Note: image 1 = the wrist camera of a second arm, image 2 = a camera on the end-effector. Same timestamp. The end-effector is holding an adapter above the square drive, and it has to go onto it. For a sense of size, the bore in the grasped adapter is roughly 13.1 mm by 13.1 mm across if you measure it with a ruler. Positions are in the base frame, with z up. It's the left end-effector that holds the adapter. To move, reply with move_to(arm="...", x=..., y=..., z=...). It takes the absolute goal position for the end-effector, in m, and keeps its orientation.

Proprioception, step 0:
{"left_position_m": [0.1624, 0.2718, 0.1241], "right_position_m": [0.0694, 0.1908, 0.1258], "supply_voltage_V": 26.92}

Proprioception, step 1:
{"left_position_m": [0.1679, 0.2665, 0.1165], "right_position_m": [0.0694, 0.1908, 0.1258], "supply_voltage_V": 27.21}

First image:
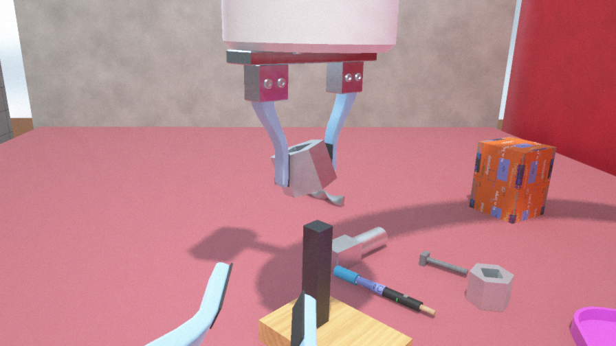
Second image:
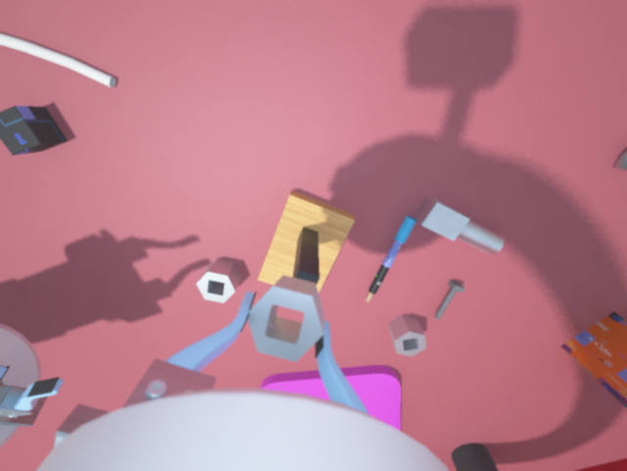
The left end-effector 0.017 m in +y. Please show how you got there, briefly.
Now at [0.1679, 0.2665, 0.1165]
Move by [0.0000, 0.0170, 0.0000]
x: 0.1679 + 0.0000 = 0.1679
y: 0.2665 + 0.0170 = 0.2835
z: 0.1165 + 0.0000 = 0.1165
So: move_to(arm="left", x=0.1679, y=0.2835, z=0.1165)
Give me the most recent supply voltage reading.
27.21 V
